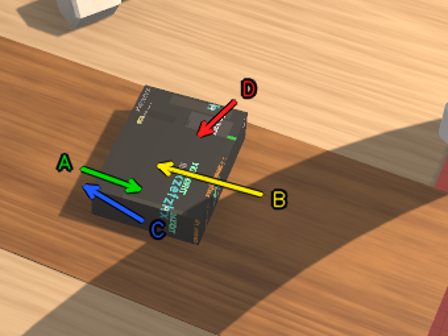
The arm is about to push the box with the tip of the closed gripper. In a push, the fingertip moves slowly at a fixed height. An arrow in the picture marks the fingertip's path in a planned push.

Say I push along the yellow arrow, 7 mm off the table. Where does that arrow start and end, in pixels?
From [260, 194] to [159, 165]

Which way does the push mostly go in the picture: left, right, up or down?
left

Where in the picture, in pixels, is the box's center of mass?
[170, 162]

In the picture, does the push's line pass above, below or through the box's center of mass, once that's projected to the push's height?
Through it

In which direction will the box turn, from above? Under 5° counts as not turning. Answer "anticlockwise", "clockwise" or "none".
none
